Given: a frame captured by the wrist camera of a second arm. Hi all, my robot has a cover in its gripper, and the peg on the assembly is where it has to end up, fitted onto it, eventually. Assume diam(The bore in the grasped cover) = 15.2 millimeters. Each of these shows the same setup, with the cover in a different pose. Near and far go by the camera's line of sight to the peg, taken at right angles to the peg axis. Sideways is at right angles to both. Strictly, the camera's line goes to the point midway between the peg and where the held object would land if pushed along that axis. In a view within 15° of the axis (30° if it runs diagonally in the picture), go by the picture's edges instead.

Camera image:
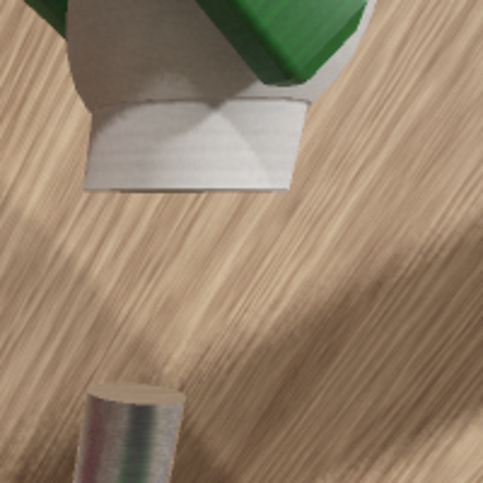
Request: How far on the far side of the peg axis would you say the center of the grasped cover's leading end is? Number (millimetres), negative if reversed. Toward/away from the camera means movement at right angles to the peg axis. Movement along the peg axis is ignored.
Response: -3.1
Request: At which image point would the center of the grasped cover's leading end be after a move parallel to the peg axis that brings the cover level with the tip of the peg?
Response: (144, 398)
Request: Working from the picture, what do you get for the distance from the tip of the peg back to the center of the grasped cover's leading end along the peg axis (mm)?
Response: 27.6 mm

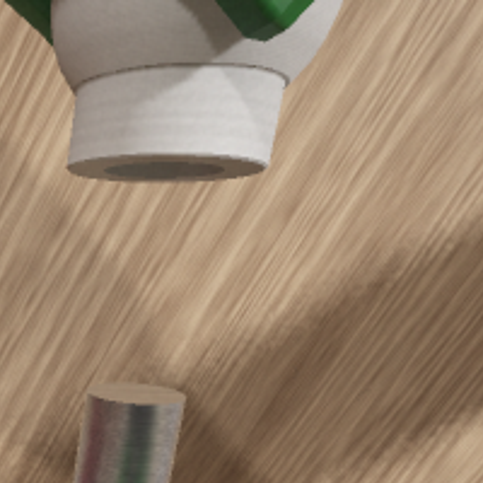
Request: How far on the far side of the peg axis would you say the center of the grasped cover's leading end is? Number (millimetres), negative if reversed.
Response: -0.9
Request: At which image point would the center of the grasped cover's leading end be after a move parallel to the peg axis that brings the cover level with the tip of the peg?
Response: (126, 393)
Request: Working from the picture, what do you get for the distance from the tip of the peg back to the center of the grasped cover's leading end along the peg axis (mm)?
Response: 30.2 mm

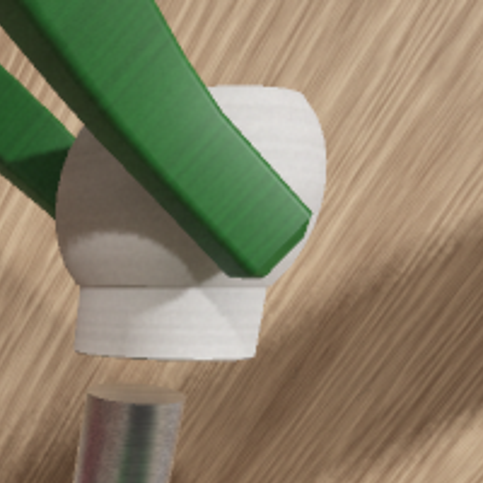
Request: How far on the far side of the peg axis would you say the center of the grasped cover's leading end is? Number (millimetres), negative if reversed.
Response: 3.5
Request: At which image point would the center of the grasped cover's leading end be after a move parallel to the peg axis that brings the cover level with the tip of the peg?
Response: (154, 389)
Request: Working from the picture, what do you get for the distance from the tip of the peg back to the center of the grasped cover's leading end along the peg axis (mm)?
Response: 5.4 mm

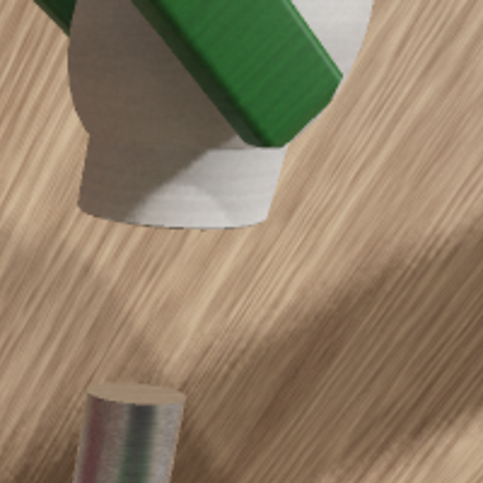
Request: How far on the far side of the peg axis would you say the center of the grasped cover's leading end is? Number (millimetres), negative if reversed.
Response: 4.0
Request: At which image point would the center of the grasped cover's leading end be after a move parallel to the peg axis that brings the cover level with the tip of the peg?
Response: (138, 387)
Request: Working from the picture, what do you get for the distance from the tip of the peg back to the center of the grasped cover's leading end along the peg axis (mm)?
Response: 25.1 mm
